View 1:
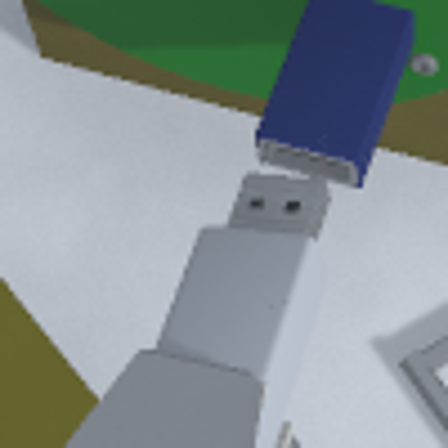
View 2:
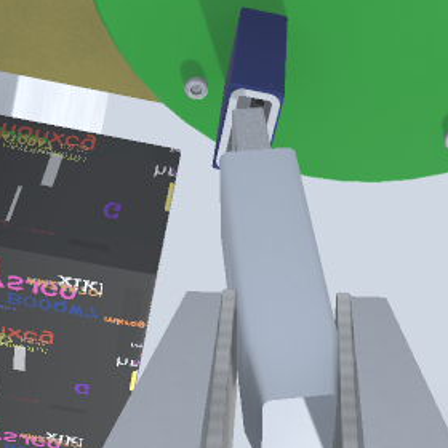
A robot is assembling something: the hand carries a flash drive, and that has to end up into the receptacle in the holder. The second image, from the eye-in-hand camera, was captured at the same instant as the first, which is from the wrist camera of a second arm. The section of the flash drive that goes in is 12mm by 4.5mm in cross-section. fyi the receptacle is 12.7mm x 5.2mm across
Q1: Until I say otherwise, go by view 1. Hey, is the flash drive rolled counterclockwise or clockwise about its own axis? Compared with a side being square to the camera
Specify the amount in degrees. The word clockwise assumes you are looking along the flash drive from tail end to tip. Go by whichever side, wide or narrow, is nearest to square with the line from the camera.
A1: counterclockwise, 24 deg

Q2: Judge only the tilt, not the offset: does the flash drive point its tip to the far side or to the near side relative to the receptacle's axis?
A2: far side

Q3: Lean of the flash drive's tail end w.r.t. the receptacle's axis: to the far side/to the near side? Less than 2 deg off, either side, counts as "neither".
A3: near side

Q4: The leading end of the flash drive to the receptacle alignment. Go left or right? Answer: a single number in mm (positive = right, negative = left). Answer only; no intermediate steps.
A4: 1.4

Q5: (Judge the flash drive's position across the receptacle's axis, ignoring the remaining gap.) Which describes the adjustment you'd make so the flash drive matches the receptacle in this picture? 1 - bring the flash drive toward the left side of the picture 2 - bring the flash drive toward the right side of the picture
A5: 2

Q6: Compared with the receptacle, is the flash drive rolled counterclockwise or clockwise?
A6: counterclockwise
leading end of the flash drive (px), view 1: (288, 184)
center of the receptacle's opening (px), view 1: (307, 163)
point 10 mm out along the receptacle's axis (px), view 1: (284, 223)
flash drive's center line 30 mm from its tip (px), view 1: (228, 357)
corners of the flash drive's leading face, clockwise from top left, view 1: (245, 171), (325, 177), (331, 198), (252, 191)
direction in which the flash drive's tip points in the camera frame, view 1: [0.23, -0.69, 0.69]
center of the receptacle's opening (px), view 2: (247, 133)
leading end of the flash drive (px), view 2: (247, 139)
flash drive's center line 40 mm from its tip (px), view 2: (285, 362)
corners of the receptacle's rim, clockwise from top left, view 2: (238, 94), (272, 101), (255, 169), (223, 163)
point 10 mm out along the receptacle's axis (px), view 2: (243, 171)
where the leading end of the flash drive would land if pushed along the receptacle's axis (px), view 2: (248, 125)
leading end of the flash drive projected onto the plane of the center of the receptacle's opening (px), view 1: (297, 160)
